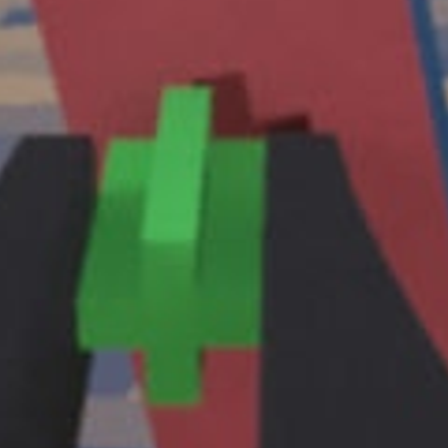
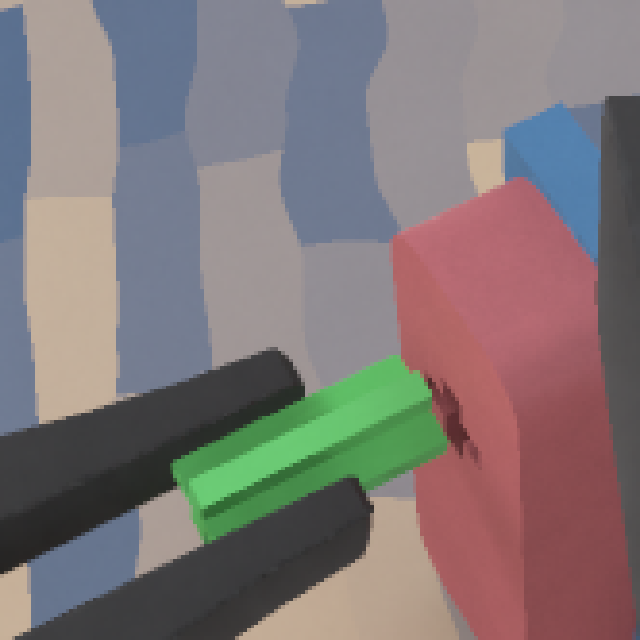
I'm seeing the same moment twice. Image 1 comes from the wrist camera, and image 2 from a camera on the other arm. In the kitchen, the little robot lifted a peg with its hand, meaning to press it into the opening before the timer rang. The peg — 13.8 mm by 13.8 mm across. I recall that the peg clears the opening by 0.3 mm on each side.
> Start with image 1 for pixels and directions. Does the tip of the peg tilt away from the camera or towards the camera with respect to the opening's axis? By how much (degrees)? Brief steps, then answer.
If it were straight, the peg would be seen about 22° from end-on
It's seen about 22° from end-on
Its tail end leans 22 - 22 = 0°
Answer: 0°
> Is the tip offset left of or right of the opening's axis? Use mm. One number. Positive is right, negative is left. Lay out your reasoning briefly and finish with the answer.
Tip at (189, 160), opening at (234, 149)
Gap along the axis ≈ 2.3 mm
Pushed straight in, it lands at (190, 150)
Its miss has a component of 44.3 px left
Scale that way ≈ 11.05 px/mm
Offset = 44.3 / 11.05 = 4.0 mm
Answer: -4.0
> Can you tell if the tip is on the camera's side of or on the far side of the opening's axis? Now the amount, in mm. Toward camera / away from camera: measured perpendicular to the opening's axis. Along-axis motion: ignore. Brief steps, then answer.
Image 1: tip at (189, 160), opening at (234, 149)
Image 2: tip at (422, 402), opening at (452, 420)
Let g be the gap along the axis, d the offset away from image 1's camera, and s the offset to the right in image 1
s ≈ -4.0 mm
In image 1 it looks 1.2 mm out along the axis: 0.37 g + 0.93 d + 0.03 s = 1.2
In image 2 it looks 2.6 mm out along the axis: 0.97 g + 0.22 d - 0.05 s = 2.6
Solving: g = 2.4 mm, d = 0.5 mm
Answer: 0.5 mm to the far side
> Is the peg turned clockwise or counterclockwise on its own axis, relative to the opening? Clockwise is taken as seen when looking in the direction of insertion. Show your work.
Across its tip, its midline runs from (112, 160) to (266, 160)
Matched to the opening, that would run from (114, 175) to (264, 145)
So it's rolled about 12° clockwise
Answer: Clockwise
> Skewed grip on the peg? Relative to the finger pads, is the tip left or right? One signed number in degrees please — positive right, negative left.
0
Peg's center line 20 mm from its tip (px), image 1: (178, 253)
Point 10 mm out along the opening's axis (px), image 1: (232, 193)
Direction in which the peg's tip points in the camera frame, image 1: [-0.01, -0.43, 0.90]
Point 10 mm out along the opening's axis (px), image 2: (385, 453)
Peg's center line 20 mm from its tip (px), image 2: (286, 469)
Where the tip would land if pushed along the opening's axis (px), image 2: (437, 394)
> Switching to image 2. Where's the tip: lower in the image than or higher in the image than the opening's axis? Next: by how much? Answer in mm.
3.8 mm higher
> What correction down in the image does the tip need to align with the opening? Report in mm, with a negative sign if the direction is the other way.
+3.8
